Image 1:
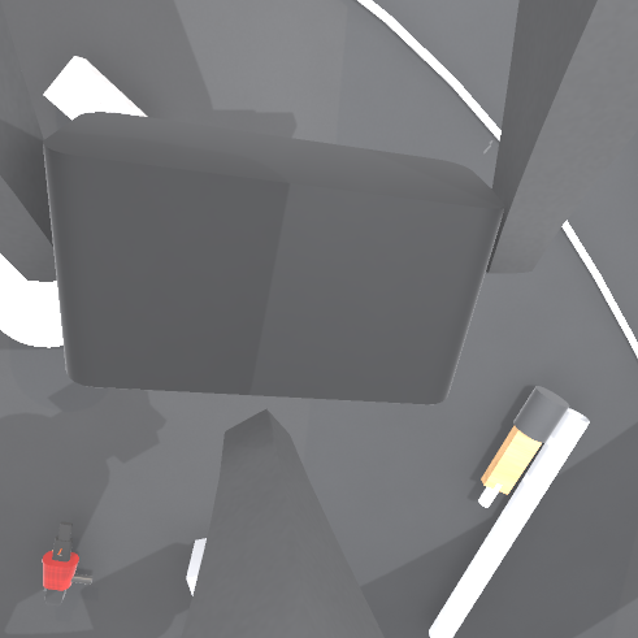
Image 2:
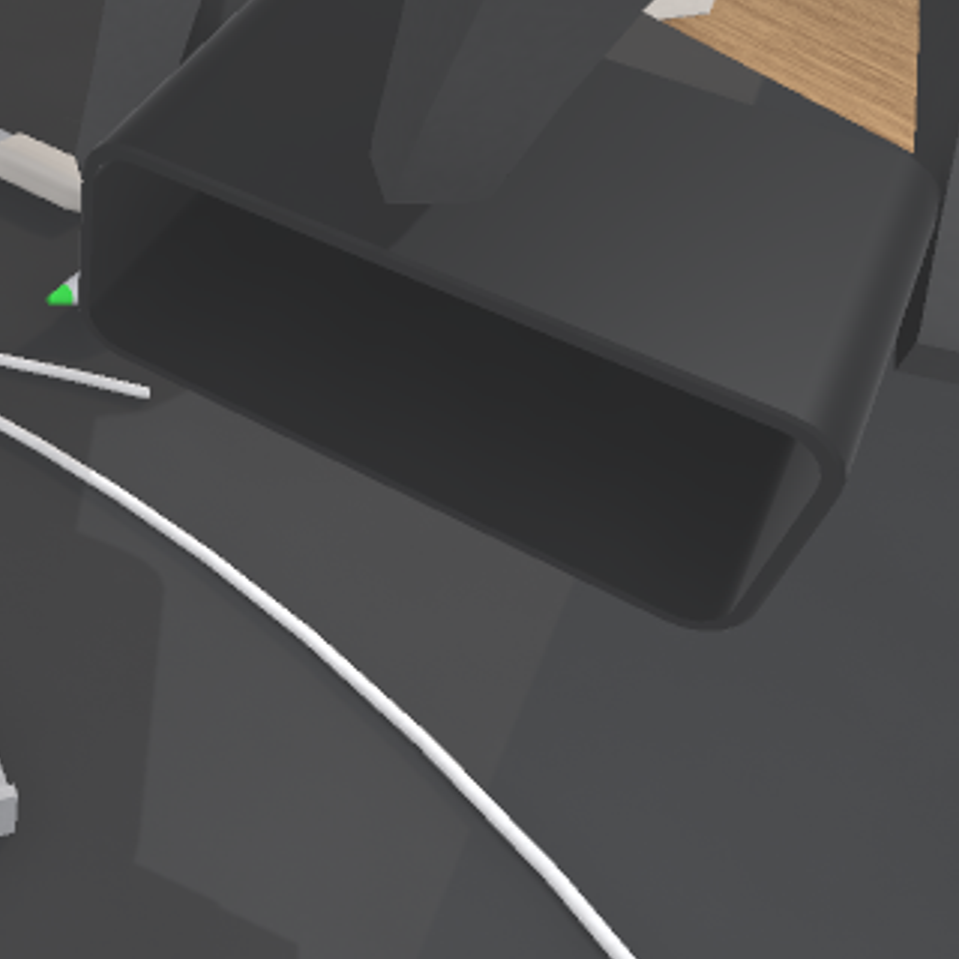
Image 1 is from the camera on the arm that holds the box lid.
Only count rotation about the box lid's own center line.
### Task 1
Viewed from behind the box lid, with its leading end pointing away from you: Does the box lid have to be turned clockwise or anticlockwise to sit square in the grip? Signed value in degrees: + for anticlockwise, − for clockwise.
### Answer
-5
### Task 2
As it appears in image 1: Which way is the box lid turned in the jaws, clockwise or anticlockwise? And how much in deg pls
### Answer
Anticlockwise, 5°
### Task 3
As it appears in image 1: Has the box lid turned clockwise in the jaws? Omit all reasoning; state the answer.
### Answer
No
